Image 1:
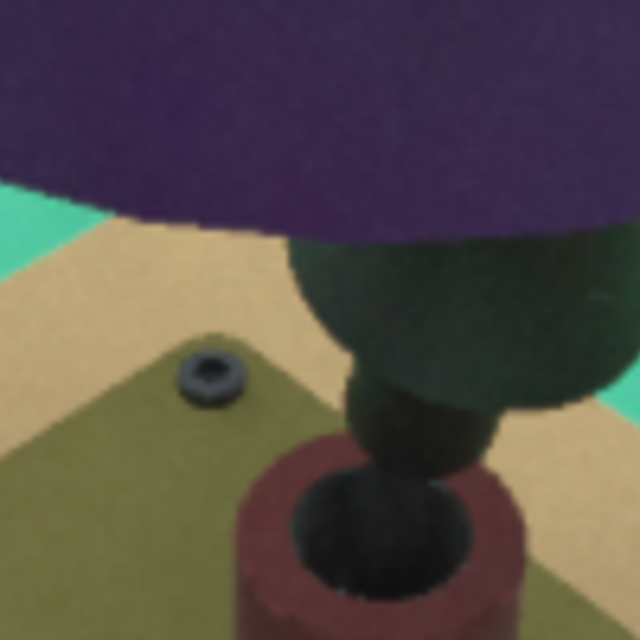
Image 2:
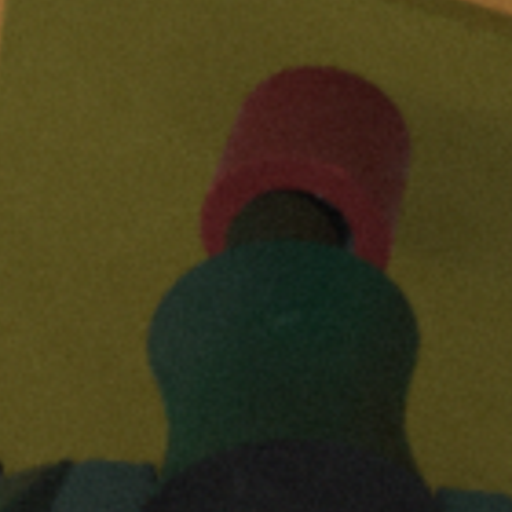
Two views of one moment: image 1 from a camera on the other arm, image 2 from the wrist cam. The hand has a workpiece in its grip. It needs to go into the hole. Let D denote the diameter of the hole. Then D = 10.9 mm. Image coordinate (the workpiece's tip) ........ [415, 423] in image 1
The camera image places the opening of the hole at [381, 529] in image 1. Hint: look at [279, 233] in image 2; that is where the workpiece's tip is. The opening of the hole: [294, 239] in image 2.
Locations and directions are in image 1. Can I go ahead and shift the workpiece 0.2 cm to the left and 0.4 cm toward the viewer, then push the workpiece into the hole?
Not yet. Tilt the workpiece's rear end 10 degrees to the left and 6 degrees away from the viewer, pivoting on its tip. Then make that move, and slide it straight in.
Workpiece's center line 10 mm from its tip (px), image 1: [451, 322]
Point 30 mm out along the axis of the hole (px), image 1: [405, 158]
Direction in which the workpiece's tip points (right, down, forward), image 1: [-0.20, 0.71, 0.68]
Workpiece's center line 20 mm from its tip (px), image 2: [284, 384]
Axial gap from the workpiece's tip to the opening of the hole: 0.5 cm
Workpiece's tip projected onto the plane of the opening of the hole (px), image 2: [289, 200]
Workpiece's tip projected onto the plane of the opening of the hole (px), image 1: [410, 483]
